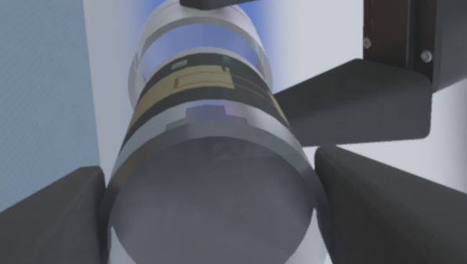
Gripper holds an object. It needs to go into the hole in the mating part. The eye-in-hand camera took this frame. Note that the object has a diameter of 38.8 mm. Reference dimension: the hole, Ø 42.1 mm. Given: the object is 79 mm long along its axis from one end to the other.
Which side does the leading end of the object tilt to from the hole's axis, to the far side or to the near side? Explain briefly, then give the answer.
Leading end at (205, 111)
50 mm back along its center line: (210, 174)
If it were straight, that would be at (212, 200)
The difference has a component of 25.9 px to the near side
At about 4.21 px/mm, that's 25.9 / 4.21 = 6.2 mm
Its tail end leans asin(6.2 / 50) = 7° that way, so its leading end points to the far side
Answer: Far side
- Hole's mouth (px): (200, 86)
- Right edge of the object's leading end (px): (265, 107)
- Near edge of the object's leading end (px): (201, 52)
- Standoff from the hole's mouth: 21.3 mm
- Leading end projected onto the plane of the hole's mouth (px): (203, 86)
